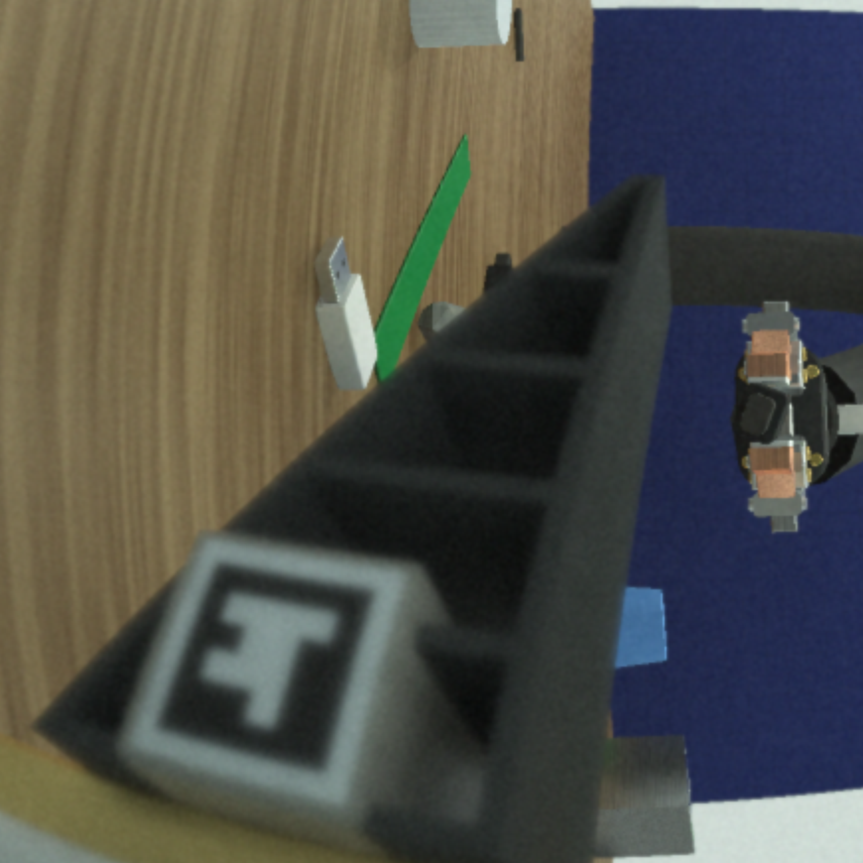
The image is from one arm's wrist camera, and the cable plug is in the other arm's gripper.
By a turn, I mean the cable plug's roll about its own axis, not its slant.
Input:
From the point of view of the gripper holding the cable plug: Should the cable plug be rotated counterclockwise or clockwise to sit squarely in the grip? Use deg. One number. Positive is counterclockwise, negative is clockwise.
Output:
-23
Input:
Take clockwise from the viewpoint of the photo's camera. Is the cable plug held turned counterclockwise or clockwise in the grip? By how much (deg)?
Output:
Clockwise, 23°
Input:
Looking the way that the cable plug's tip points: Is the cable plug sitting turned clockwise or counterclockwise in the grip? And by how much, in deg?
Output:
Counterclockwise, 23°
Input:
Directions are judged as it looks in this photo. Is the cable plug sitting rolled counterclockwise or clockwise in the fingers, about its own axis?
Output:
Clockwise
